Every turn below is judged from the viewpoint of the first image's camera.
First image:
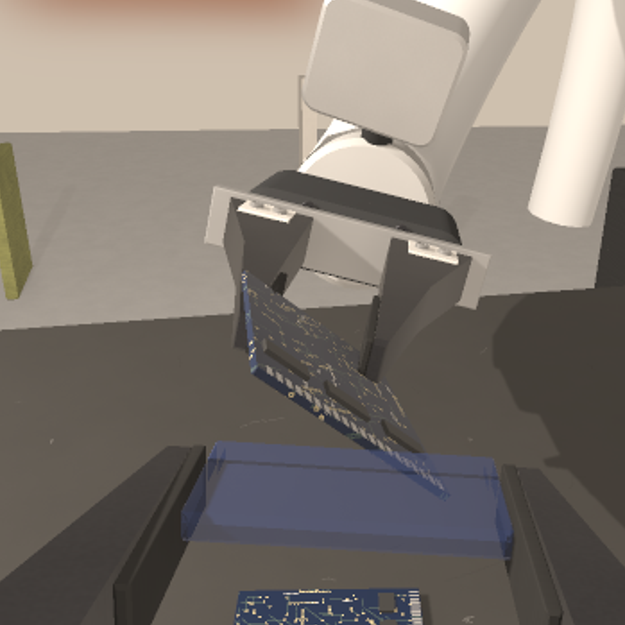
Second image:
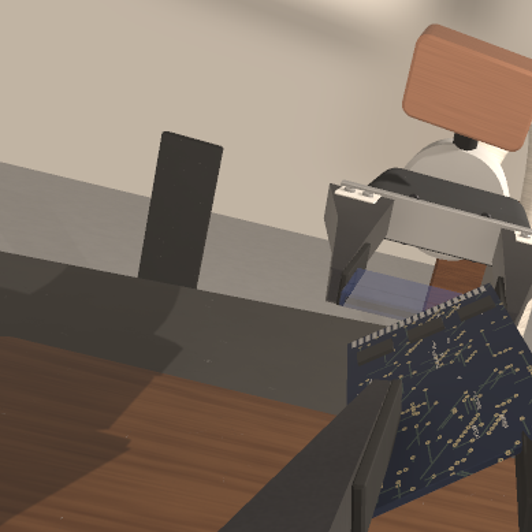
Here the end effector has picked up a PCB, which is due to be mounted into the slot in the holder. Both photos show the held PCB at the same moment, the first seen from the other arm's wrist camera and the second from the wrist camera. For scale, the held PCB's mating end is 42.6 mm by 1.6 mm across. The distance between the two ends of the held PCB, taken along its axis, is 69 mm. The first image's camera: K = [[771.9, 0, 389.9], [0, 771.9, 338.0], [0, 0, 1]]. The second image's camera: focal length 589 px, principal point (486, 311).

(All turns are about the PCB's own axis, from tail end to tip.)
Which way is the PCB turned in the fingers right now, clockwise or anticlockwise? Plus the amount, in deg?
Clockwise, 25 deg
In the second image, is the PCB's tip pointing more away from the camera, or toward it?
Away
